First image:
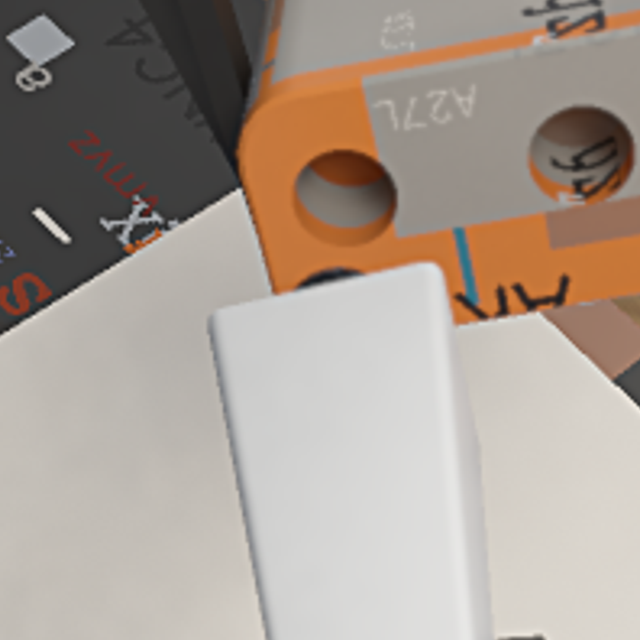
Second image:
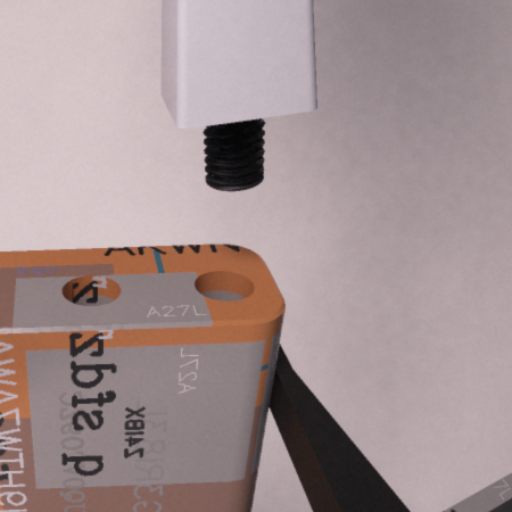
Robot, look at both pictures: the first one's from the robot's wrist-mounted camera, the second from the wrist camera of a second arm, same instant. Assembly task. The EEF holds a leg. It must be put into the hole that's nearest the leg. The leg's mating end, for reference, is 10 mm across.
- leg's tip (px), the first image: [337, 311]
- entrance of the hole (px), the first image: [344, 198]
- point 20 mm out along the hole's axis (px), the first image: [336, 296]
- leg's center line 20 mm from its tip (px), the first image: [352, 425]
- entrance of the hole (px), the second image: [224, 285]
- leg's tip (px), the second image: [234, 180]
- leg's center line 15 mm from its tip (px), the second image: [233, 91]
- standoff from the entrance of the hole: 19.6 mm
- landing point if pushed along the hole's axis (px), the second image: [223, 280]
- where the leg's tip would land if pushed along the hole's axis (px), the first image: [346, 215]
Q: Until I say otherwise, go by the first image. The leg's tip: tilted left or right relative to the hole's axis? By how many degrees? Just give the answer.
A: left, 6°
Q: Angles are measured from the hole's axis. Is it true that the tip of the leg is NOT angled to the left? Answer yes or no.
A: no
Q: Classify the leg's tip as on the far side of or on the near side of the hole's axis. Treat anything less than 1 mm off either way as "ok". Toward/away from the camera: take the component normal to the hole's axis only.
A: far side
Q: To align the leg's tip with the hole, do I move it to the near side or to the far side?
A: near side
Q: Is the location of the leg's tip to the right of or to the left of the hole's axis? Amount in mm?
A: right, 0.3 mm
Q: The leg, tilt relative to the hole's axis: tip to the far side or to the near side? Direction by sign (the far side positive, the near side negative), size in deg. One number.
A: +1
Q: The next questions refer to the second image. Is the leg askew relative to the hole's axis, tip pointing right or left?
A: right
